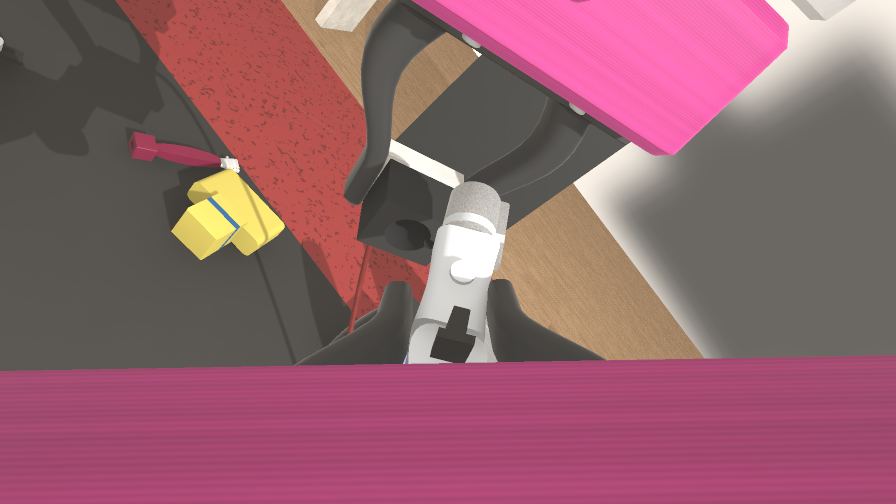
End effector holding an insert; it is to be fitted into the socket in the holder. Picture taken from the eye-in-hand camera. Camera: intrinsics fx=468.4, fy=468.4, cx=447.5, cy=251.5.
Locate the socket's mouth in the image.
(407, 235)
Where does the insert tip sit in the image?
(475, 198)
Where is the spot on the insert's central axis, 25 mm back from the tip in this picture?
(460, 269)
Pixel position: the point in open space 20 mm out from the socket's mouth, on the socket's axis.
(404, 285)
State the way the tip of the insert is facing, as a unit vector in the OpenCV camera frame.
[0.19, -0.79, 0.58]
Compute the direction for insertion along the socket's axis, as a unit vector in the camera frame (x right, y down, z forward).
[-0.01, -0.76, 0.65]
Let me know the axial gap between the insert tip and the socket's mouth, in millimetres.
3.4
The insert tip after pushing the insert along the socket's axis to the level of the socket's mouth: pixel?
(475, 190)
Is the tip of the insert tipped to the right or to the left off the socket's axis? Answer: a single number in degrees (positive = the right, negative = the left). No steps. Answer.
+12
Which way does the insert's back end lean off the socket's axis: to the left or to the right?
Left
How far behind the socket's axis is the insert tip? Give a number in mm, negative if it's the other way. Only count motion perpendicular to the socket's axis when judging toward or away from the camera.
-19.5
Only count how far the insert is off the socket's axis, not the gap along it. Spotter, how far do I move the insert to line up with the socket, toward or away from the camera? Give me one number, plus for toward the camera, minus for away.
-19.5 mm
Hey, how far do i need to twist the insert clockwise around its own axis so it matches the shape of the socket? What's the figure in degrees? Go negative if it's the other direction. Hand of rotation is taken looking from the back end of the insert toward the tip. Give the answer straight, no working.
+22
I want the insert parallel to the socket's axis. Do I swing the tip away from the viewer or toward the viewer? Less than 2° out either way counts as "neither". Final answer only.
Away
